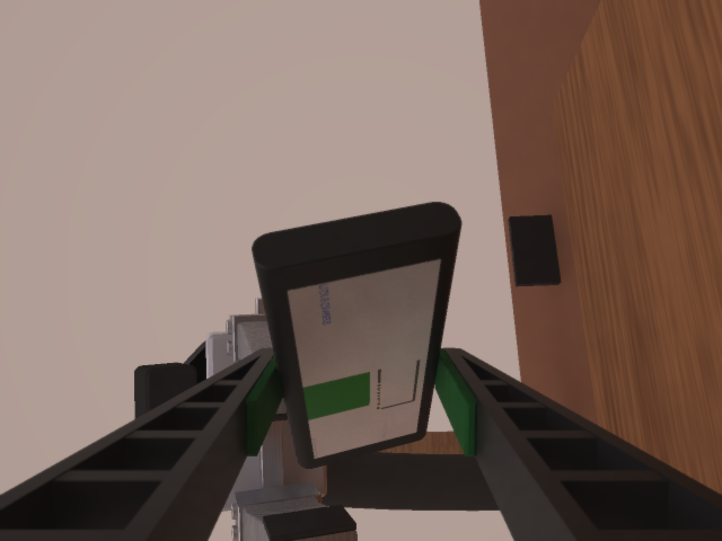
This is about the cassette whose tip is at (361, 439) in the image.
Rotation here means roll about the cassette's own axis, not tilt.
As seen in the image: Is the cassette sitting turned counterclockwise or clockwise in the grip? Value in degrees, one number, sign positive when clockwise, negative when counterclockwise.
-15.1
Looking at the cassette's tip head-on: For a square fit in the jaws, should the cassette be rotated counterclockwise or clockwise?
counterclockwise
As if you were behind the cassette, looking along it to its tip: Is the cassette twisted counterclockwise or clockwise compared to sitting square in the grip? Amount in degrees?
15.1 degrees counterclockwise
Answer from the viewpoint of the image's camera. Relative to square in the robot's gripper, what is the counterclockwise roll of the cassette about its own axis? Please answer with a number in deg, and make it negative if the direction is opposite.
15.1
